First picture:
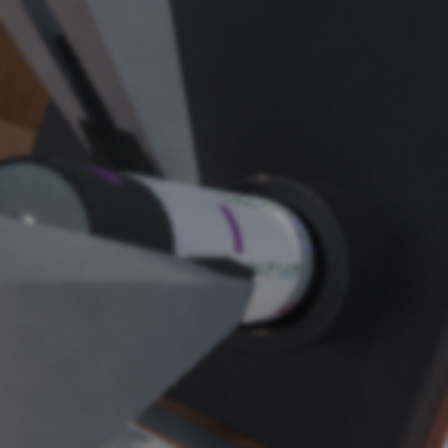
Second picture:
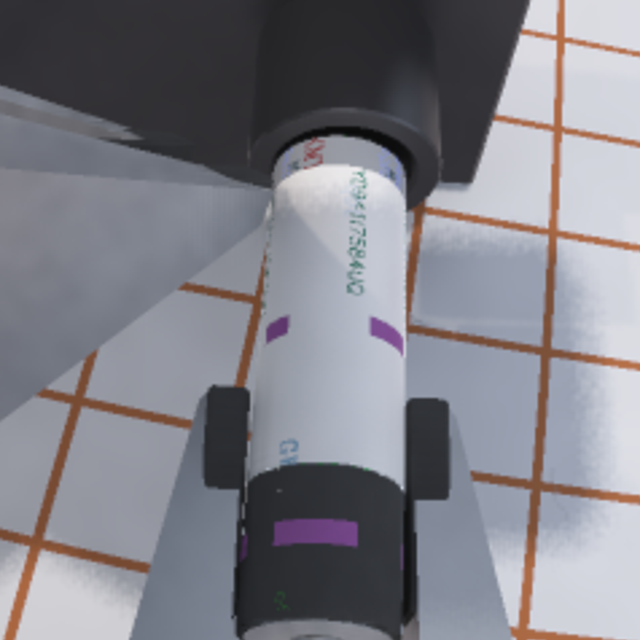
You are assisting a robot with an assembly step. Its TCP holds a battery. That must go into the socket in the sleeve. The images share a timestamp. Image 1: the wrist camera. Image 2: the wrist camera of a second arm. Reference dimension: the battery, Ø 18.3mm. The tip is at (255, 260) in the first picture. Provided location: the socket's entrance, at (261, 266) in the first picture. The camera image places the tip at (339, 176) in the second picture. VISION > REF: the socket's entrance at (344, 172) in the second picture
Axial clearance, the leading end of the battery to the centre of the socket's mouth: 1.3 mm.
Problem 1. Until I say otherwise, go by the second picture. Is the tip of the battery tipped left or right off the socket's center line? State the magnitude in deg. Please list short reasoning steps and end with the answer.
Tip at (339, 176)
50 mm back along its center line: (324, 517)
If it were straight, that would be at (330, 522)
The difference has a component of 6.6 px left
At about 8.67 px/mm, that's 6.6 / 8.67 = 0.8 mm
Its back end leans asin(0.8 / 50) = 1° that way, so its tip points right
=> right, 1°
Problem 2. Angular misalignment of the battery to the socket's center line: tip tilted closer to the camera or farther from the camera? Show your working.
If it were straight, the battery would be seen about 54° from end-on
It's seen about 52° from end-on
Its back end leans 54 - 52 = 2° closer to the camera, so its tip points farther from the camera
=> farther
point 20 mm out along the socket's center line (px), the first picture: (208, 268)
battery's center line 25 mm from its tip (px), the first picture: (185, 255)
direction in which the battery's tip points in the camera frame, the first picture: [0.38, 0.06, 0.92]
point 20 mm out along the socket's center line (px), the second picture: (342, 295)
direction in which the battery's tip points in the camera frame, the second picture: [0.05, -0.76, 0.64]
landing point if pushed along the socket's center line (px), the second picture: (339, 168)
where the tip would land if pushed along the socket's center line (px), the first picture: (258, 260)
